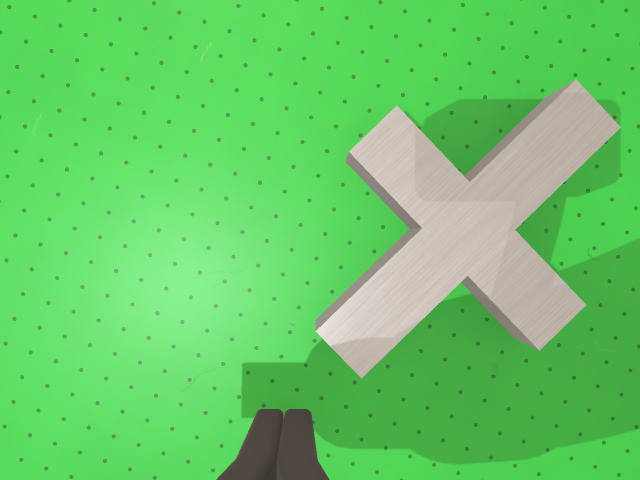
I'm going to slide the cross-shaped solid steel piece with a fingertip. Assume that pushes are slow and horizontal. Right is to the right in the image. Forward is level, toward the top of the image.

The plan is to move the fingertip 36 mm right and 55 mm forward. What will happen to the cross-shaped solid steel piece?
It slides, and turns clockwise by about 5° (seen from above).
